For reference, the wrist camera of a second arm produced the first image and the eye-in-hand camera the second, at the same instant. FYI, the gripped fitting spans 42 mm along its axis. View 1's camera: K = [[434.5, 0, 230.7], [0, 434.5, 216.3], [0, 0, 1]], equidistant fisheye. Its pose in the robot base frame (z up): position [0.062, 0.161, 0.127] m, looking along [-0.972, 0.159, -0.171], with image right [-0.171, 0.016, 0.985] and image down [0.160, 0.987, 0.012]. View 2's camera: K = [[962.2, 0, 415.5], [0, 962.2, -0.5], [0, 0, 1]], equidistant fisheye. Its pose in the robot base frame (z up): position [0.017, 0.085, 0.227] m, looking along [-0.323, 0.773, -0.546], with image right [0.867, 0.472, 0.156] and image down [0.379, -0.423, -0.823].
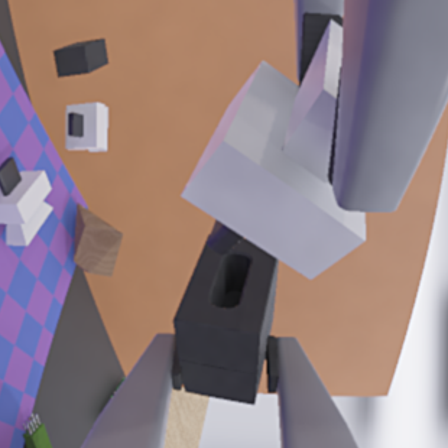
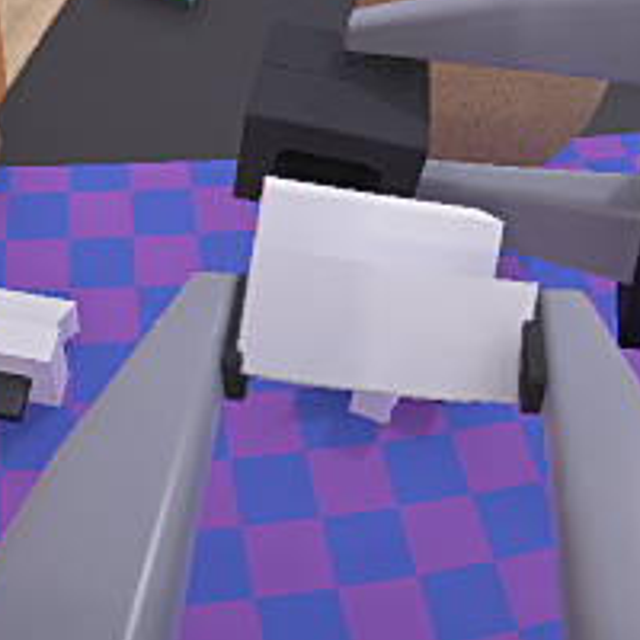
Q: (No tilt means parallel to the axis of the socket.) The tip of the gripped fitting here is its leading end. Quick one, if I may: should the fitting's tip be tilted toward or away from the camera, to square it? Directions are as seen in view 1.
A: Toward

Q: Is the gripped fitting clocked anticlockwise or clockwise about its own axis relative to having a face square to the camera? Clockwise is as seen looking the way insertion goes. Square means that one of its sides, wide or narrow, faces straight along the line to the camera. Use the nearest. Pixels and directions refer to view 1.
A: Anticlockwise

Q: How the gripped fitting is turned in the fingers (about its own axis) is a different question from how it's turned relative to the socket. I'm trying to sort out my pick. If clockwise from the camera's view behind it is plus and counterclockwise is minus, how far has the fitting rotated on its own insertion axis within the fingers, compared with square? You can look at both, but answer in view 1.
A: 7°

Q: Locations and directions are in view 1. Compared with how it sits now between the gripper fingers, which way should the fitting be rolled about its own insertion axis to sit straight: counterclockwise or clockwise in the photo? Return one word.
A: counterclockwise

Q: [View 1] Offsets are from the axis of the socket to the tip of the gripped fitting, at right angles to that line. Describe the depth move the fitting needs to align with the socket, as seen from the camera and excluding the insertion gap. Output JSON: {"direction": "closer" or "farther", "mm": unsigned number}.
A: {"direction": "farther", "mm": 4.9}

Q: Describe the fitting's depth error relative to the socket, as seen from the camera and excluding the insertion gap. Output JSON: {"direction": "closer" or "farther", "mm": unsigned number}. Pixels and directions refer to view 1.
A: {"direction": "closer", "mm": 4.9}

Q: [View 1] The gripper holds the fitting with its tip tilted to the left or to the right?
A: The tip is tilted to the left.
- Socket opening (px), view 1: x=231, y=277
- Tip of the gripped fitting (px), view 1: x=224, y=225
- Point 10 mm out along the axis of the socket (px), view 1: x=231, y=246
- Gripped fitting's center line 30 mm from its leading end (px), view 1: x=319, y=125
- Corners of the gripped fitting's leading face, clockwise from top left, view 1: x=225, y=195, x=241, y=207, x=224, y=257, x=205, y=245
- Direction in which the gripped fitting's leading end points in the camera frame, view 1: [-0.53, 0.55, 0.65]
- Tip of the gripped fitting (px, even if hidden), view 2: x=347, y=260
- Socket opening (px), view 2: x=327, y=175
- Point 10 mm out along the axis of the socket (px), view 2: x=322, y=213
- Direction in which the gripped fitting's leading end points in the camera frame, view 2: [-0.18, 0.07, 0.98]
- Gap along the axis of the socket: 19.8 mm
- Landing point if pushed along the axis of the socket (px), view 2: x=356, y=181
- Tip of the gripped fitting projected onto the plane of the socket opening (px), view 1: x=226, y=292

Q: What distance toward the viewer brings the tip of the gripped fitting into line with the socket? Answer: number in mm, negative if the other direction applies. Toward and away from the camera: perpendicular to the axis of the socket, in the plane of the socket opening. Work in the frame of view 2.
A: 0.6
